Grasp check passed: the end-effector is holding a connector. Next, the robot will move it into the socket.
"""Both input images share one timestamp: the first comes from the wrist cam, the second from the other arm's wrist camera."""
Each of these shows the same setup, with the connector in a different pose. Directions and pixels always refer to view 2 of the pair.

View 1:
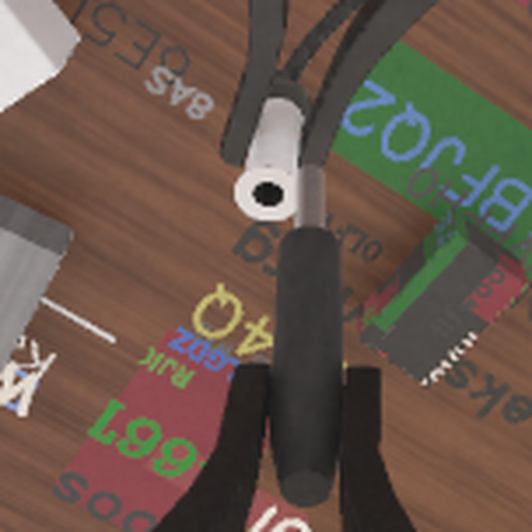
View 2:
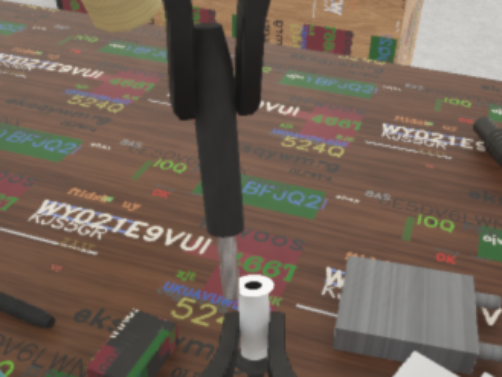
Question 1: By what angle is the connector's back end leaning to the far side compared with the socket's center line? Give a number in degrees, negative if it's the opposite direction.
-4

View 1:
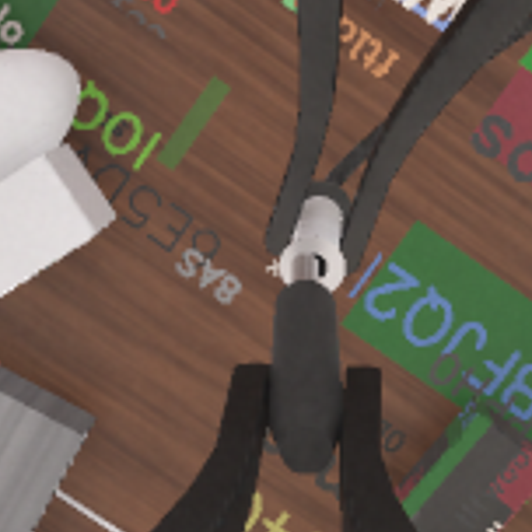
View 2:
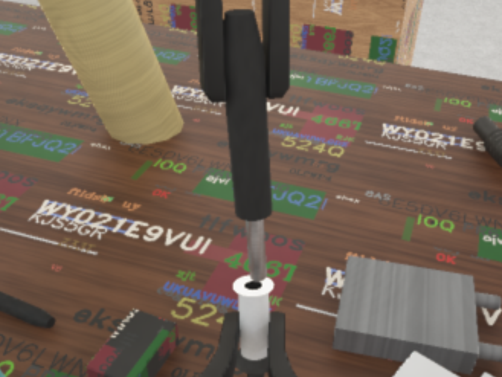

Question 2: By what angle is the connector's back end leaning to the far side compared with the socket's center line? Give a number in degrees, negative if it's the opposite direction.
-7

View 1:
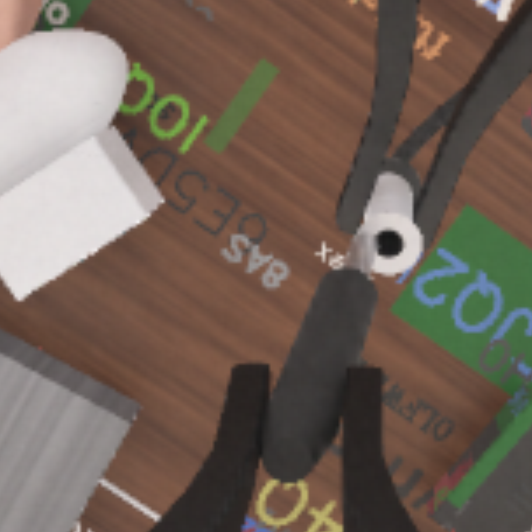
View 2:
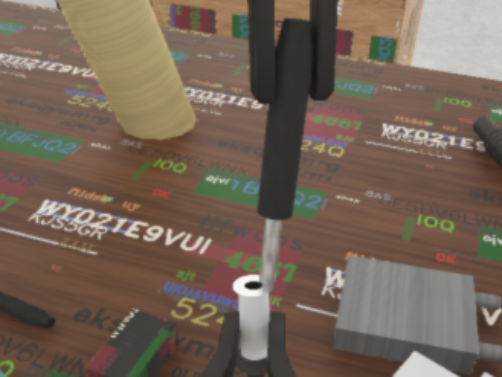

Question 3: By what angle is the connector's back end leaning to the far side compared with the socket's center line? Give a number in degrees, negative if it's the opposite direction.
0

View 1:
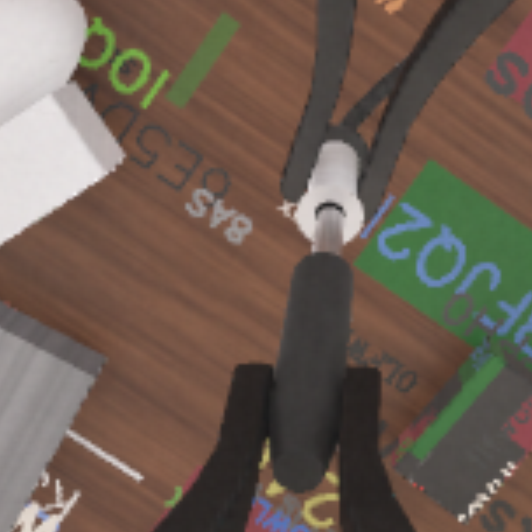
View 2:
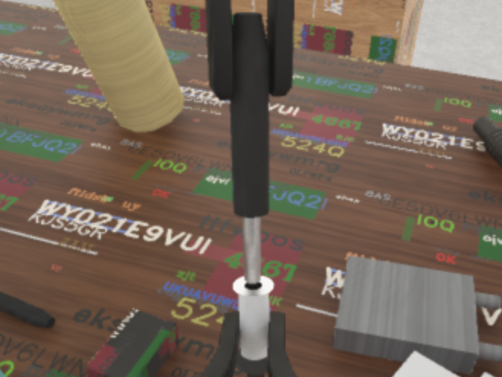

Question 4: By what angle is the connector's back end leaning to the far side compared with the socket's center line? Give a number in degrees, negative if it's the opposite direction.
0

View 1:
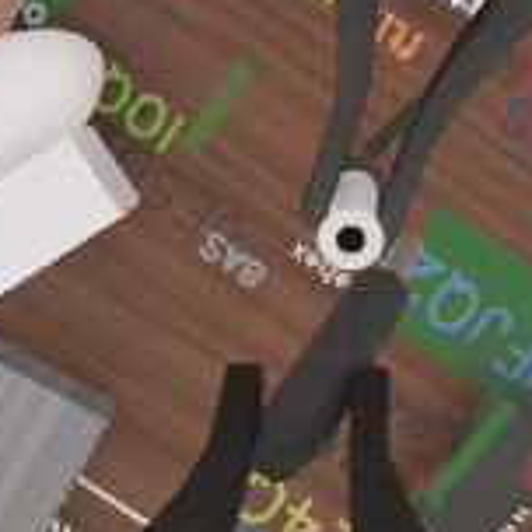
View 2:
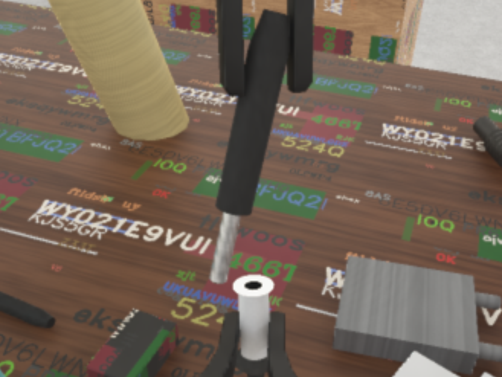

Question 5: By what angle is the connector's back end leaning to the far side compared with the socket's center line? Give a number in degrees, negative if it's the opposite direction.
3
